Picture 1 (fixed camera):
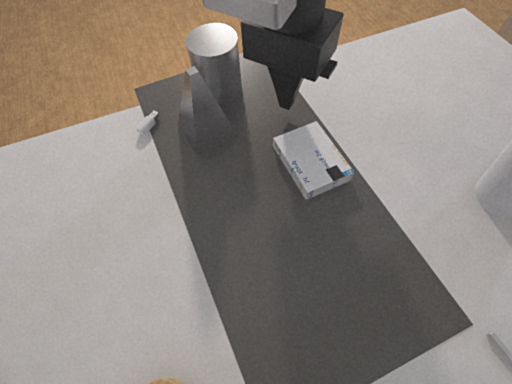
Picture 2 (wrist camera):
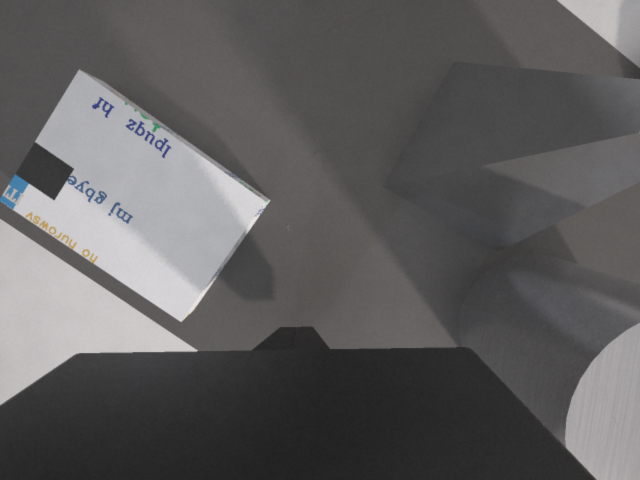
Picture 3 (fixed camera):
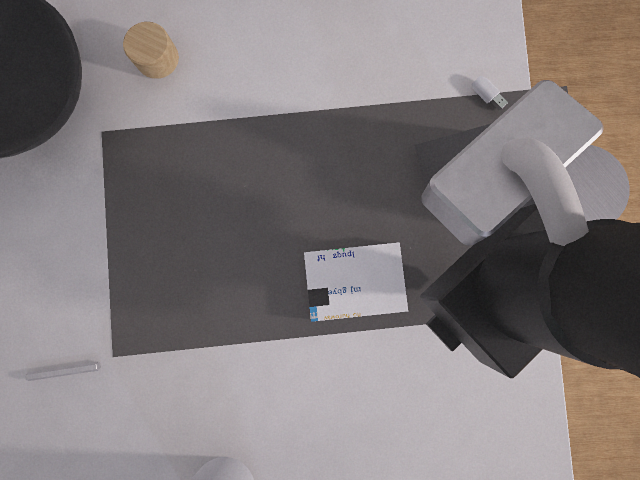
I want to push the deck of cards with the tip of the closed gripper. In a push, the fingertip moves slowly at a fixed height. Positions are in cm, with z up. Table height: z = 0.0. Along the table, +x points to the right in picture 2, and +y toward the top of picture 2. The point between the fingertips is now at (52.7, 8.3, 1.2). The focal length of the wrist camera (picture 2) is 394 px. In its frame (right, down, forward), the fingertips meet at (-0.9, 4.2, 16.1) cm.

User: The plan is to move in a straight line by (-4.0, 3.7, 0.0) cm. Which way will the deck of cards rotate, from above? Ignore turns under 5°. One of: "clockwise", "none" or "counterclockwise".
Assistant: none

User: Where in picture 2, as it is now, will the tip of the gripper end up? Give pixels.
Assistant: (196, 252)
